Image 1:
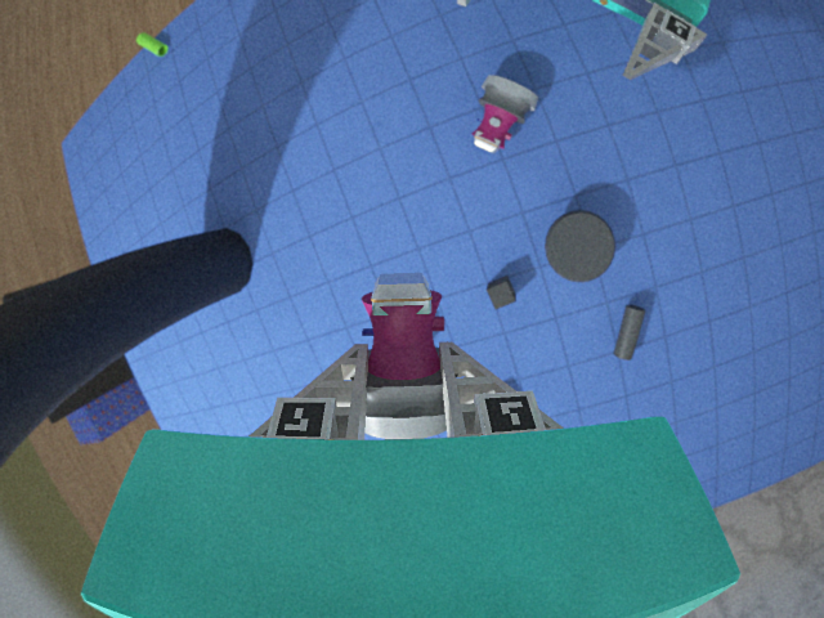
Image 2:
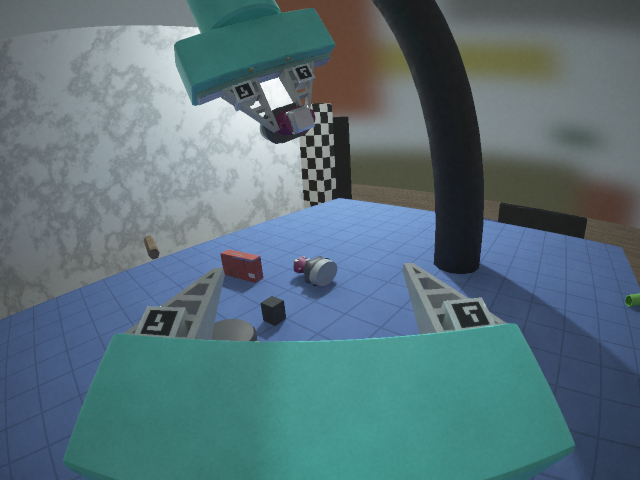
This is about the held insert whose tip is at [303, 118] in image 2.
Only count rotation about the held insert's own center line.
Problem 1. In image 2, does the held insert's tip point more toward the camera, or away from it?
toward
